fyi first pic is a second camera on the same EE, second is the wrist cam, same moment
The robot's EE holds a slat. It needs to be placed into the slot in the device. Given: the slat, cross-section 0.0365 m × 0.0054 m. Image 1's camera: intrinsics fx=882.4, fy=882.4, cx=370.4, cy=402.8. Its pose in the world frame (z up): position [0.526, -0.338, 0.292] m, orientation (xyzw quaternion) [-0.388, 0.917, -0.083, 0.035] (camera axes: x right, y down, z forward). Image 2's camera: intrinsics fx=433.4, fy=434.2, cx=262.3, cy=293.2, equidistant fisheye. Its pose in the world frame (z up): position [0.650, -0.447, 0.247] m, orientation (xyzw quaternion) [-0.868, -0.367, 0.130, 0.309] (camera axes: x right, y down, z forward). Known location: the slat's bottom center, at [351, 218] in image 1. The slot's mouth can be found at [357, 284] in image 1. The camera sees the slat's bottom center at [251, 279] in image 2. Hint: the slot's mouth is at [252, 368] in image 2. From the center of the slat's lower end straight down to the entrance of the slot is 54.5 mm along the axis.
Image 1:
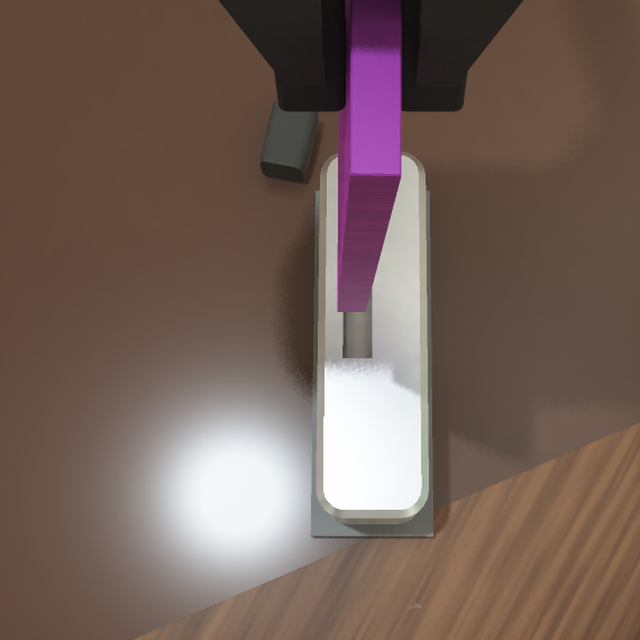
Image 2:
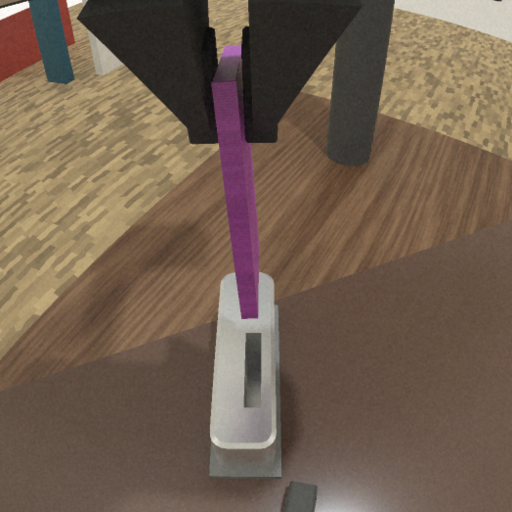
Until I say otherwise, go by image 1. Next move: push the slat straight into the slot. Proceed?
Not yet. Swing the slat's tail end 3° left and 6° away from the camera, pivoting on its bottom. Shift the slat 5 mm away from the camera. Then slide it straight in.
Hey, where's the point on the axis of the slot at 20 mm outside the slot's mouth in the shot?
[356, 257]
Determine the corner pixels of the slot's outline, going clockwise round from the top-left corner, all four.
[343, 212], [372, 212], [372, 358], [342, 358]
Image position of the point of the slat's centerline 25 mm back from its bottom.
[356, 173]
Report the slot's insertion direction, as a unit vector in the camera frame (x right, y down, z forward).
[0.00, 0.18, 0.98]
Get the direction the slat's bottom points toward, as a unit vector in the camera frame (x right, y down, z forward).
[-0.06, 0.08, 0.99]
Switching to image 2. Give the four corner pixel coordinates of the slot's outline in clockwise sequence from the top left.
[245, 332], [261, 332], [261, 407], [243, 407]
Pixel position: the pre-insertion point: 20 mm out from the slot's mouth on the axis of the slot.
[252, 344]
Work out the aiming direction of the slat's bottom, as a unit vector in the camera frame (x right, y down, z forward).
[0.06, 0.70, 0.71]
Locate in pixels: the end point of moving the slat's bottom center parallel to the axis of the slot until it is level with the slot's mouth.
[253, 359]
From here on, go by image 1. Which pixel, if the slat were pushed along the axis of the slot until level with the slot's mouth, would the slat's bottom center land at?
[356, 301]
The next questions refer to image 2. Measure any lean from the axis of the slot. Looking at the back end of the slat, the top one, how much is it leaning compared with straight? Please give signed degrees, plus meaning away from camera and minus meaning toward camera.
+6°
